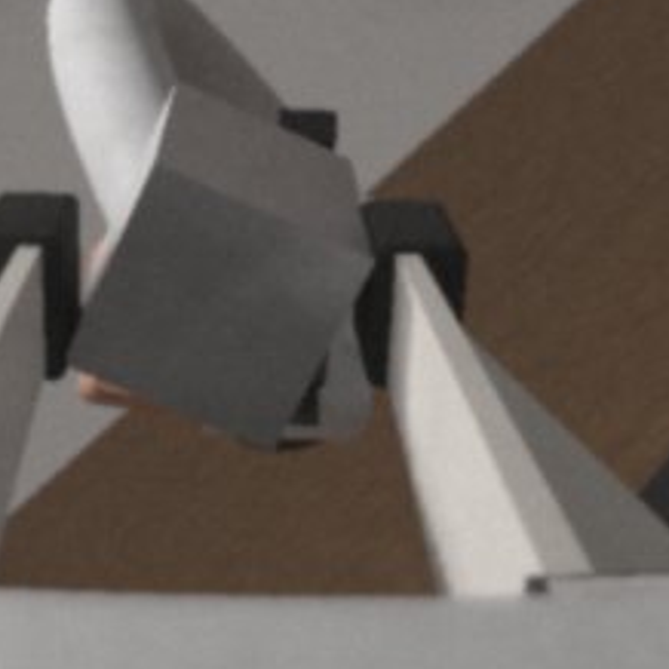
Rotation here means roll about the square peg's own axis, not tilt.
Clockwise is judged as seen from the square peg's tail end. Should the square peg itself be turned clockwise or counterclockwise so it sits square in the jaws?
Counterclockwise
